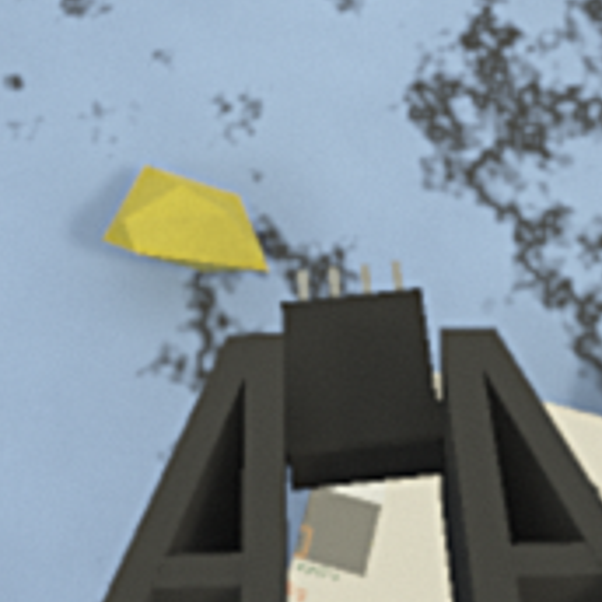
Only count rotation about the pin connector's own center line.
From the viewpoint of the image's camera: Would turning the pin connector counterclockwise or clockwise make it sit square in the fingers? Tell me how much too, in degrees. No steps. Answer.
4° clockwise
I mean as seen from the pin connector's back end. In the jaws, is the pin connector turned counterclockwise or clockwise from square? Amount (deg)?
4° counterclockwise
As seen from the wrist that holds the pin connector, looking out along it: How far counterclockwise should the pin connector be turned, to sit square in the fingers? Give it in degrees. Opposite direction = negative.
-4
